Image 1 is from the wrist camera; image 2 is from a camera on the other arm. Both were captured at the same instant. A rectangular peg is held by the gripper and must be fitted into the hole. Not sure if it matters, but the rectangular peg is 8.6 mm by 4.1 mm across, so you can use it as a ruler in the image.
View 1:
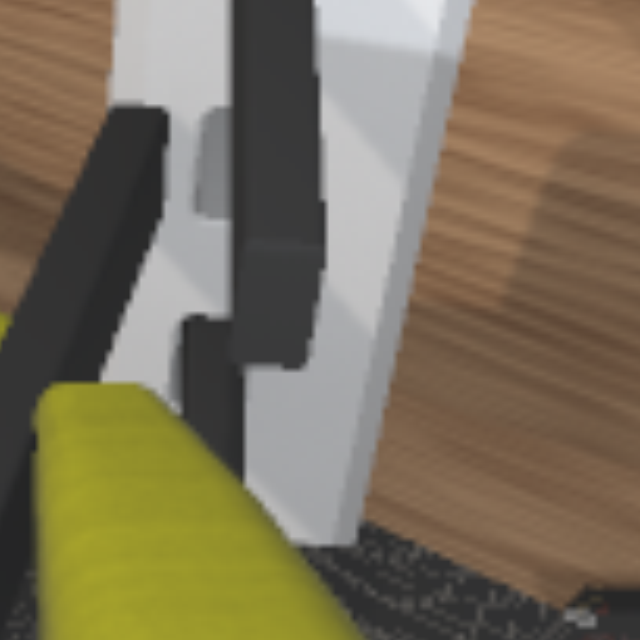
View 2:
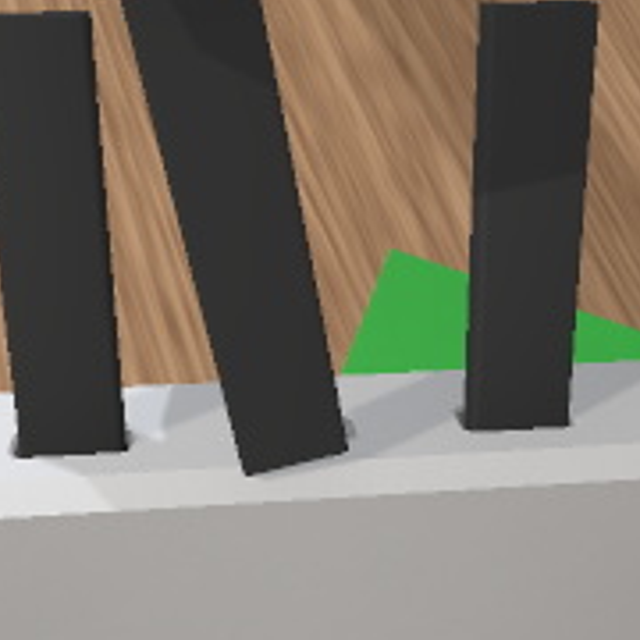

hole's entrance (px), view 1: x=237, y=169
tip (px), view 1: x=137, y=160
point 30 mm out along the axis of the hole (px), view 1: x=236, y=493
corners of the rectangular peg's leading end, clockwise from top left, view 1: x=110, y=101, x=170, y=108, x=163, y=219, x=105, y=211
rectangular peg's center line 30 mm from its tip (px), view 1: x=34, y=402
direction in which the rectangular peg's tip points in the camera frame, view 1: [0.29, -0.49, 0.83]
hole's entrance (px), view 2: x=298, y=427
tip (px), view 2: x=293, y=450
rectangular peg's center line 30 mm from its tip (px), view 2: x=211, y=92
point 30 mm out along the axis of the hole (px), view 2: x=290, y=71
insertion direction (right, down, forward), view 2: [0.01, 0.92, 0.38]
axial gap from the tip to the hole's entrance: 1 mm
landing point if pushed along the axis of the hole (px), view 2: x=293, y=463
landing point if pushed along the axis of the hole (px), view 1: x=137, y=150
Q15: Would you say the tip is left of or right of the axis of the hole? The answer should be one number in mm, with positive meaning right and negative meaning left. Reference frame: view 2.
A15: -1
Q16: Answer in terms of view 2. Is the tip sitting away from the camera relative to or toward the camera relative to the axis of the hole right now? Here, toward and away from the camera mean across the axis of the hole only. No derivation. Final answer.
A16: toward
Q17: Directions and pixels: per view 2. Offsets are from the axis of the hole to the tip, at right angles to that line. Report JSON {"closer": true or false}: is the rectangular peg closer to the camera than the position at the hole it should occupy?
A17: {"closer": true}
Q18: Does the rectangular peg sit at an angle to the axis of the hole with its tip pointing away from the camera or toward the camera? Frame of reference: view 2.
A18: away
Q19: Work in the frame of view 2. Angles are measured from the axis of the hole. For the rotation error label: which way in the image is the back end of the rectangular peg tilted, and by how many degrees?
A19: Left, 9°
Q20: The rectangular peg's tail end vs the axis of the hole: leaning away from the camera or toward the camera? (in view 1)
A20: toward
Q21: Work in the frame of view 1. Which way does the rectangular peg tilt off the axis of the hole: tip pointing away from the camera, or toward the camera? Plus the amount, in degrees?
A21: away, 11°
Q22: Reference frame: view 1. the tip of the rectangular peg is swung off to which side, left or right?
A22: right
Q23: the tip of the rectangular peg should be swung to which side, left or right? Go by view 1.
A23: left
